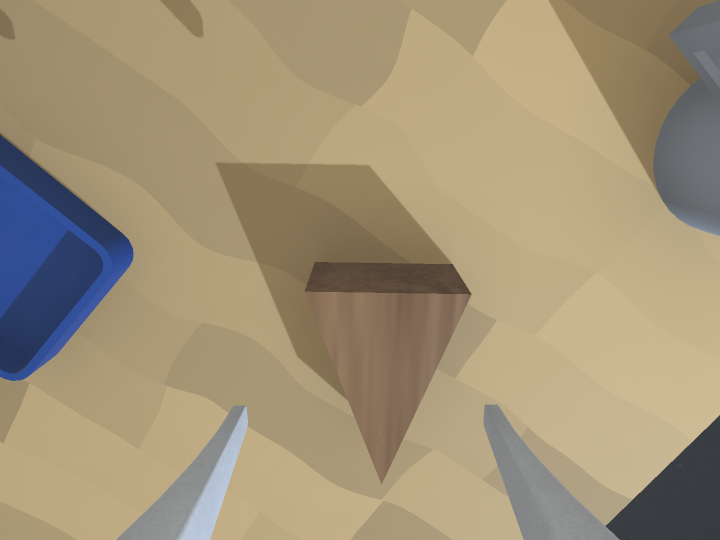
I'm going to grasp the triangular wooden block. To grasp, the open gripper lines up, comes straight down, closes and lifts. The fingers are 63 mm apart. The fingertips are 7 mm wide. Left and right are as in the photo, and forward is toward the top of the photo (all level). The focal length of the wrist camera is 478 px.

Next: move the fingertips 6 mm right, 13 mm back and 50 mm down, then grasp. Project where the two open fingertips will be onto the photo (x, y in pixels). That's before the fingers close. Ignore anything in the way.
[297, 367] and [465, 366]

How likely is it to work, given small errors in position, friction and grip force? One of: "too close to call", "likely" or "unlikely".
unlikely

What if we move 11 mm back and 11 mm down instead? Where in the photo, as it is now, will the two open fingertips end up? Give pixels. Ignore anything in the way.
[259, 426] and [472, 425]

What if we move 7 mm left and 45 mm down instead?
[257, 340] and [434, 339]

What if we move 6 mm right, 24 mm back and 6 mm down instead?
[278, 474] and [494, 473]

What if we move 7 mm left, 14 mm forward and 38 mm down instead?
[250, 312] and [438, 310]
